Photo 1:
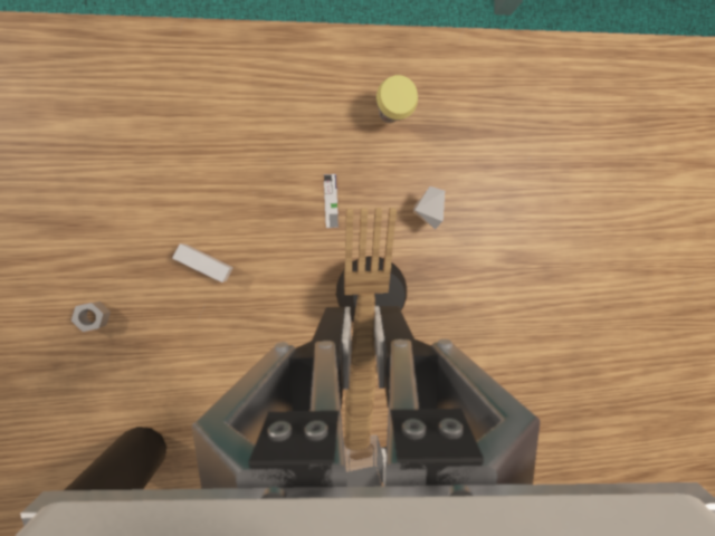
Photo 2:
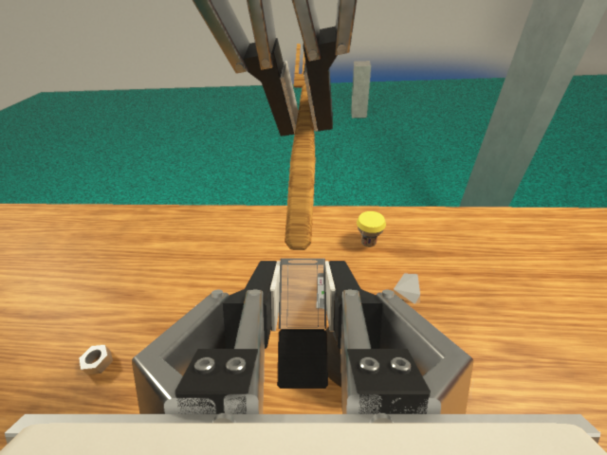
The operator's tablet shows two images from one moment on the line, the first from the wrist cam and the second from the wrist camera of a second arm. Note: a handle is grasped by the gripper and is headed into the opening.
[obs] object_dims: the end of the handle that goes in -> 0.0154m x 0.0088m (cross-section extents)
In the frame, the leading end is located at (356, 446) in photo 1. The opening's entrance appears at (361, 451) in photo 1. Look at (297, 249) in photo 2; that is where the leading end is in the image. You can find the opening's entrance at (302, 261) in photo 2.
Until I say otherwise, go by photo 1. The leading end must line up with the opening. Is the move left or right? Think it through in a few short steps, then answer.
Leading end at (356, 446), opening at (361, 451)
Gap along the axis ≈ 7.2 mm
Pushed straight in, it lands at (357, 452)
Its miss has a component of 4.5 px left
Scale that way ≈ 1.63 px/mm
Offset = 4.5 / 1.63 = 2.8 mm
Answer: Right
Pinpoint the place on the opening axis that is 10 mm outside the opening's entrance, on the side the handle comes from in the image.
(361, 441)
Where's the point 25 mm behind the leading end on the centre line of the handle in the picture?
(358, 420)
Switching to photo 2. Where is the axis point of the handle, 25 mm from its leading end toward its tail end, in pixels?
(299, 208)
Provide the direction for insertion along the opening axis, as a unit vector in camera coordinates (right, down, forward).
[0.00, 0.95, -0.31]
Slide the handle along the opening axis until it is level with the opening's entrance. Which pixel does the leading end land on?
(297, 261)
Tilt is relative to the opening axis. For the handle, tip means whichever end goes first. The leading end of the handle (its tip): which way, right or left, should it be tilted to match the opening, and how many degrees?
Right, 3°
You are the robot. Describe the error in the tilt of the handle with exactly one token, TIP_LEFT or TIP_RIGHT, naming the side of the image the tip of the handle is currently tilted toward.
TIP_LEFT
